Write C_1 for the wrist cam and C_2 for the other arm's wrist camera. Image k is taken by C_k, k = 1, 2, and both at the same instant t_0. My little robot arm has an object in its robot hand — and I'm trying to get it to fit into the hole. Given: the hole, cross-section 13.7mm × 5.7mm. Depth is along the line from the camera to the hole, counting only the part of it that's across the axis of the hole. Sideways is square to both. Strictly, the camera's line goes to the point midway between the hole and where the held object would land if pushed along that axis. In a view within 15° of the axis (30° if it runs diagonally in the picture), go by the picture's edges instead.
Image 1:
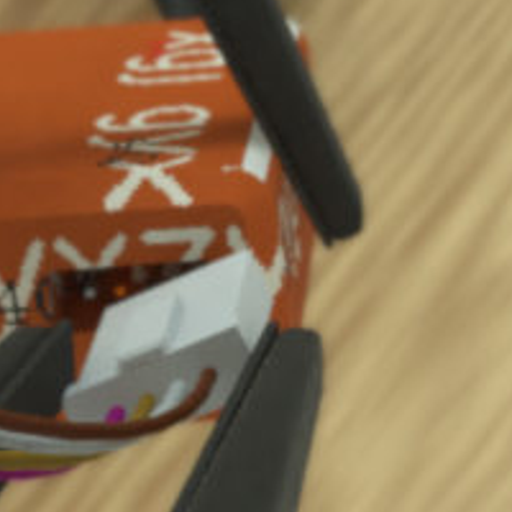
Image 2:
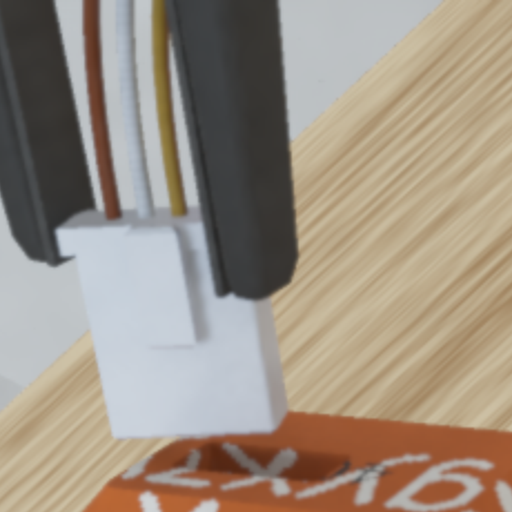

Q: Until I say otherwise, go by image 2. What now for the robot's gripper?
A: Turn the object 20° clockwise, as seen from its back end. Move the object 4.0 mm to the right and 2.9 mm nearer to the camera. Then push it straight in.
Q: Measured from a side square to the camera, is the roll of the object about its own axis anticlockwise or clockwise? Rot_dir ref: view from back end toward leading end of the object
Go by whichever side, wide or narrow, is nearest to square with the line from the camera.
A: Clockwise
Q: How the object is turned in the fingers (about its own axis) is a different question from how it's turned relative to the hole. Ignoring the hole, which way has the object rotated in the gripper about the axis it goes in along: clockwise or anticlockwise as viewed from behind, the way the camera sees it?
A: anticlockwise
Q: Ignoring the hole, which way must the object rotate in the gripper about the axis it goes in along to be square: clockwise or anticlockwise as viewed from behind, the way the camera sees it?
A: clockwise
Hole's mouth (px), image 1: (132, 297)
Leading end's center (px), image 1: (189, 303)
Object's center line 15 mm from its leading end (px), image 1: (166, 382)
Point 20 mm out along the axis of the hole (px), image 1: (95, 402)
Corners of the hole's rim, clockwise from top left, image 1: (44, 271), (212, 259), (220, 322), (53, 335)
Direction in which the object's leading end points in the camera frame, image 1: [-0.07, -0.35, 0.93]
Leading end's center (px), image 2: (202, 425)
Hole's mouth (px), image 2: (261, 461)
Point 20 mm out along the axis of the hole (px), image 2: (219, 214)
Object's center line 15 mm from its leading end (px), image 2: (168, 242)
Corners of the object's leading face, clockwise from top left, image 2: (130, 418), (290, 411), (276, 433), (111, 441)
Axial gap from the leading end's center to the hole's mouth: 2.6 mm
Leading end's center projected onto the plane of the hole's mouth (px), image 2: (208, 456)
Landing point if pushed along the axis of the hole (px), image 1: (192, 291)
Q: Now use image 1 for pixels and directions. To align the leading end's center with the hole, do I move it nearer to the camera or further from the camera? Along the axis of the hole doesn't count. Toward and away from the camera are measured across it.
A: Further
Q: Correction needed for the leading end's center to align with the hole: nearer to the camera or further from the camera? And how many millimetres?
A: Further, 2.0 mm
